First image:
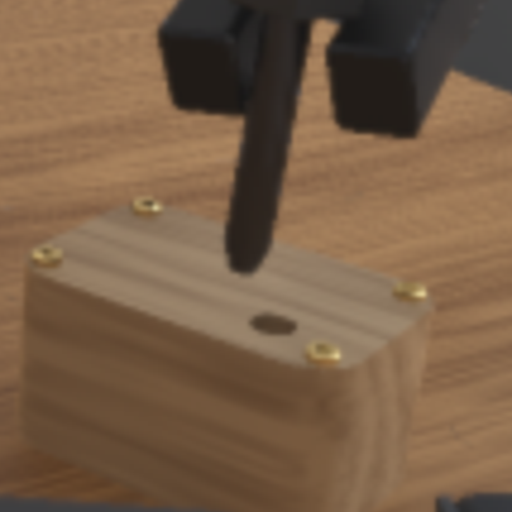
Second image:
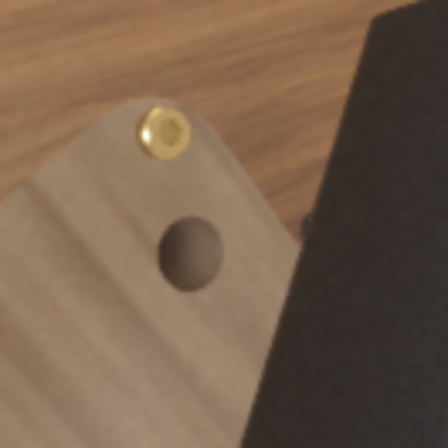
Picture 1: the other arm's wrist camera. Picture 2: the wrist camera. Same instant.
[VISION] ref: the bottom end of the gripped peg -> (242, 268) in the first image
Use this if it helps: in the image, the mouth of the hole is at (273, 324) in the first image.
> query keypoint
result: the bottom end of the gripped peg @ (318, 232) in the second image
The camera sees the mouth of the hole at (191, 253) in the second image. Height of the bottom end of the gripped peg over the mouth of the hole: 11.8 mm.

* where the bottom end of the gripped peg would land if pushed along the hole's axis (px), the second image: (248, 233)

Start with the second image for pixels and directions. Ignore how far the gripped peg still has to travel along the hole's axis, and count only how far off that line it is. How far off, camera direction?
7.4 mm too far from the camera.

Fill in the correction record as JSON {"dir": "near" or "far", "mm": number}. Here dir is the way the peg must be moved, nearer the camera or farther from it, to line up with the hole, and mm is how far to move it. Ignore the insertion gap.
{"dir": "near", "mm": 7.4}
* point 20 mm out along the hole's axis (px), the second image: (313, 252)

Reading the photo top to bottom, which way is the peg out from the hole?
Toward the top
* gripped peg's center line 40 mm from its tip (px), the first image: (284, 37)
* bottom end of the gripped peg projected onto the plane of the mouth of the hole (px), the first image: (235, 331)

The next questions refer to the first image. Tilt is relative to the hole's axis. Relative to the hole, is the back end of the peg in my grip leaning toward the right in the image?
Yes

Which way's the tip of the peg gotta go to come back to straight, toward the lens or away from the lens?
Toward
